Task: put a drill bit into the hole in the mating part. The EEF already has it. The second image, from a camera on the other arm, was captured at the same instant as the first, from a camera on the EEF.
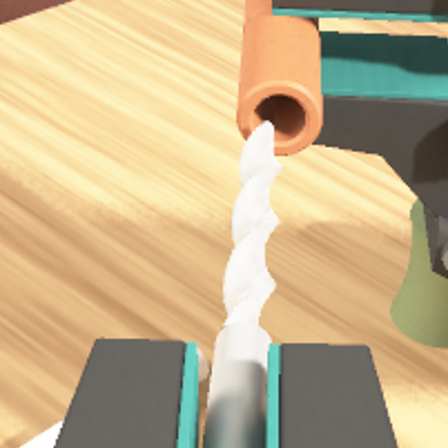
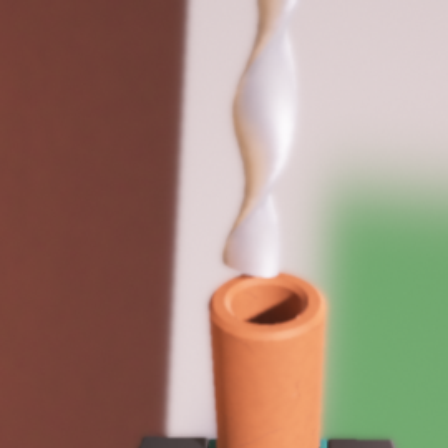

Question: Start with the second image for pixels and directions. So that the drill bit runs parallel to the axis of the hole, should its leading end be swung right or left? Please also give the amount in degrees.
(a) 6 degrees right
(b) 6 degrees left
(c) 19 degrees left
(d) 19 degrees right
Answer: a

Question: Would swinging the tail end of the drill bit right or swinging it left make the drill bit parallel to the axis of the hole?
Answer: left

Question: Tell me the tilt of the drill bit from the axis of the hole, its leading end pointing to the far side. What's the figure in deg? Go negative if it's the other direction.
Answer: -1

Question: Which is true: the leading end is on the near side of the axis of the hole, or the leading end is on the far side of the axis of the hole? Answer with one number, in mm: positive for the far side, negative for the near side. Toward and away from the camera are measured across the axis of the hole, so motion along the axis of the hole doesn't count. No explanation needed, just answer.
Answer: 2

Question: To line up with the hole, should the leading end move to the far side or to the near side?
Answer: near side

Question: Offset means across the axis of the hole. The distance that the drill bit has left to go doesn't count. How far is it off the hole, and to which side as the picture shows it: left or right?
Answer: 1 mm to the left

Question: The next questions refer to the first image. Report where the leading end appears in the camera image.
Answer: (263, 140)

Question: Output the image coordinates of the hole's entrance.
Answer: (279, 120)

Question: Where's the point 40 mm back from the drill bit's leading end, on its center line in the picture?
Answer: (241, 371)

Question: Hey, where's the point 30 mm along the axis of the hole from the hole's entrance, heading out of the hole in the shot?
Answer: (275, 303)

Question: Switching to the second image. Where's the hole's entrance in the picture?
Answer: (266, 300)

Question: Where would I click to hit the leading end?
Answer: (249, 267)

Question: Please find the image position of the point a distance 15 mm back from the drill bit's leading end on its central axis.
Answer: (269, 60)

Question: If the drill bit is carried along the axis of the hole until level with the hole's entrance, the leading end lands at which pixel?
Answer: (250, 288)

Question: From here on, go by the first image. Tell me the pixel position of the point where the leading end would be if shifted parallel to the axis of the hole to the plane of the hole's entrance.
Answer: (263, 131)
